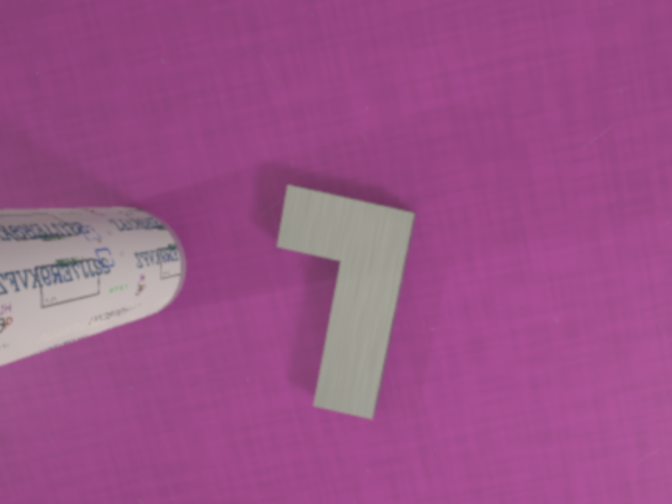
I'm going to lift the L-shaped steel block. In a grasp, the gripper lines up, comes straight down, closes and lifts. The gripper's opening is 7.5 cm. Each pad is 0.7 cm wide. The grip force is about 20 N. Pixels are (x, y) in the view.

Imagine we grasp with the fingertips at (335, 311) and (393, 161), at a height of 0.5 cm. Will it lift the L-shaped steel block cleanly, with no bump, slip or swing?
No
